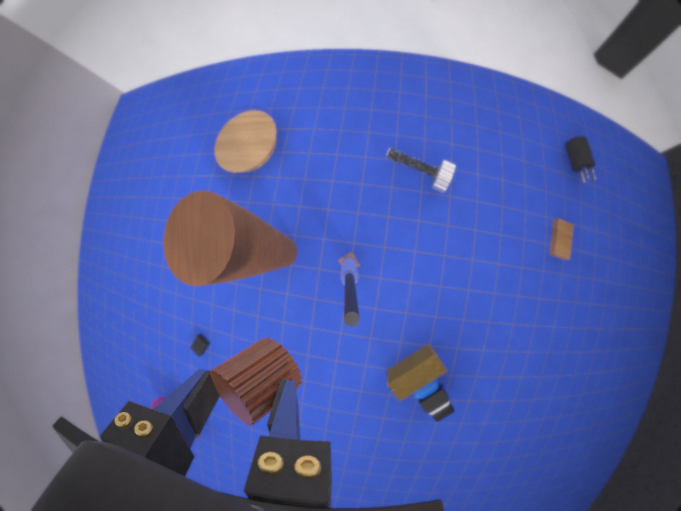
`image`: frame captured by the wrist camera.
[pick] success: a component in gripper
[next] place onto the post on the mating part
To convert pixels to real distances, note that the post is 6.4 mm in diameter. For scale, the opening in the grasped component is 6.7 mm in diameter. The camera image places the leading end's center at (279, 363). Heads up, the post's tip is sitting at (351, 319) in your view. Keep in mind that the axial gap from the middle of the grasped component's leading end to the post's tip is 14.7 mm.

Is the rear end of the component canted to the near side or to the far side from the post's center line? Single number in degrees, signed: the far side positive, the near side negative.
18
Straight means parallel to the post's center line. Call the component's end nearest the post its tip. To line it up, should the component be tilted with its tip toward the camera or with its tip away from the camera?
Tilt it 18° with its tip away from the camera.
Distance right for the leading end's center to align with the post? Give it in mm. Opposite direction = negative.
23.5
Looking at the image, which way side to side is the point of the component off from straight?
Right
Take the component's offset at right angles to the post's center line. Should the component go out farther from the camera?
No
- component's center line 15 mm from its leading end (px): (249, 385)
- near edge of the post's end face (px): (353, 311)
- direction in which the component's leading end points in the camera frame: [0.56, -0.27, 0.78]
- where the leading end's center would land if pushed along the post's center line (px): (287, 345)
